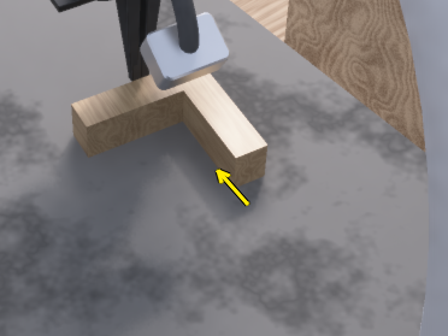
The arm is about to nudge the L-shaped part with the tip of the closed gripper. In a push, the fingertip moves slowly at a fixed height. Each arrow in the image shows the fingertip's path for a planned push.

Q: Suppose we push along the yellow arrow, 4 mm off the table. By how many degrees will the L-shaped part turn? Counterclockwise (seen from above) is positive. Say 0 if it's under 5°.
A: 0
